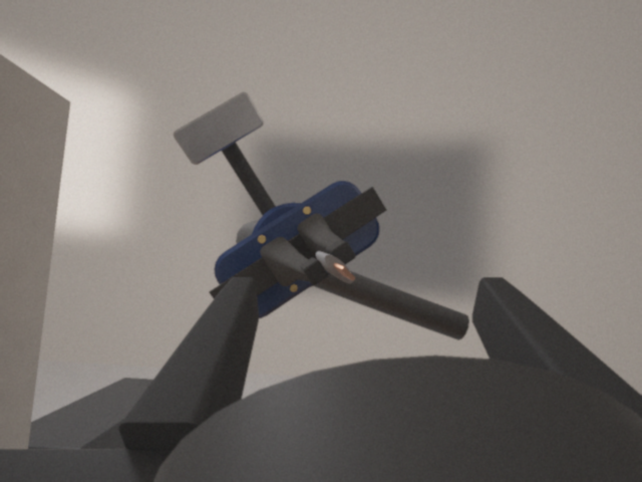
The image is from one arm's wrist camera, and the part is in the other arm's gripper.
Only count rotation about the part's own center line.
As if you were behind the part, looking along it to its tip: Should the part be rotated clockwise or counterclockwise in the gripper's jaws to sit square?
counterclockwise
